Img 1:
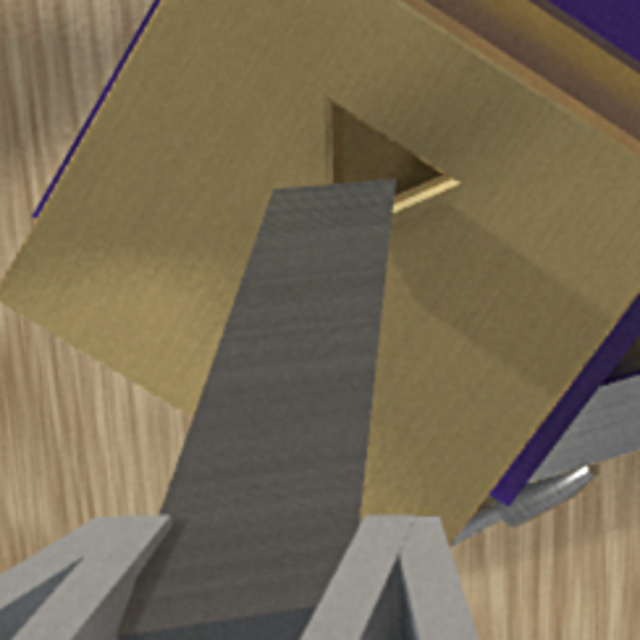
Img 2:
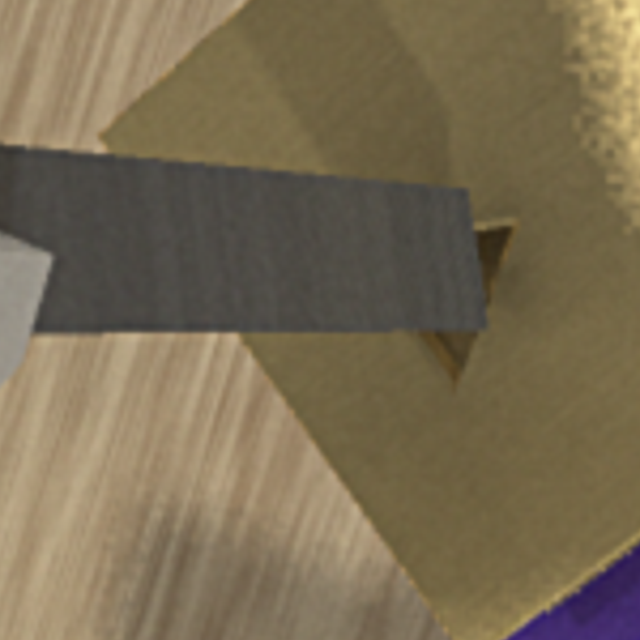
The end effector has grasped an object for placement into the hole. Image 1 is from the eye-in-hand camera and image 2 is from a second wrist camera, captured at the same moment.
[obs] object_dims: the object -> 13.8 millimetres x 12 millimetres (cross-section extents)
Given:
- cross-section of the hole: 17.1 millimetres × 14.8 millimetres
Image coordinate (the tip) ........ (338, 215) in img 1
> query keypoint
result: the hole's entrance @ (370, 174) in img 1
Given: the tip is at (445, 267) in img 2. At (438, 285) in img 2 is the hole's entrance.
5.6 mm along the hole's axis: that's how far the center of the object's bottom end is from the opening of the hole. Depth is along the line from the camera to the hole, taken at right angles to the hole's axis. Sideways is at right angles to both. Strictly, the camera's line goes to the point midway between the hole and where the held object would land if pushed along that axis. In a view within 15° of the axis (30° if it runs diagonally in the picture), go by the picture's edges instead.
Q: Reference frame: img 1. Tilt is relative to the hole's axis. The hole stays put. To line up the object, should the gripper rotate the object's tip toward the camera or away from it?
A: Rotate the tip 11.3° toward the camera.
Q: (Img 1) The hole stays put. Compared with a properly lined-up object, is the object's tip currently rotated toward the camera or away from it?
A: The tip is rotated 11.3° away from the camera.
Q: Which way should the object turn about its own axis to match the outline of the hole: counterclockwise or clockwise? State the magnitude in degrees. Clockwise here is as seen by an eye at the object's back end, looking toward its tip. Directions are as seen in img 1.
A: clockwise, 34.3 degrees
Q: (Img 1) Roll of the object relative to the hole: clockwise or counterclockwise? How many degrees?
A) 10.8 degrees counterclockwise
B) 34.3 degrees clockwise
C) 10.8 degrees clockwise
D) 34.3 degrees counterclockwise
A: D
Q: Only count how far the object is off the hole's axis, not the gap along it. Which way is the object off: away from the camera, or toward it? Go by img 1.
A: away
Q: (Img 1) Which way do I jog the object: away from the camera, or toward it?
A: toward
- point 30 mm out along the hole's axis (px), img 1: (266, 295)
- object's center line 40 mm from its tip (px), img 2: (142, 256)
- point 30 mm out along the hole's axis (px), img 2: (308, 306)
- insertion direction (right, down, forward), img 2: [0.29, -0.04, 0.96]
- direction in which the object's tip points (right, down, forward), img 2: [0.53, 0.03, 0.84]
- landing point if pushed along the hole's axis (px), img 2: (466, 264)
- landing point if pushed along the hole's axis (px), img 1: (354, 195)
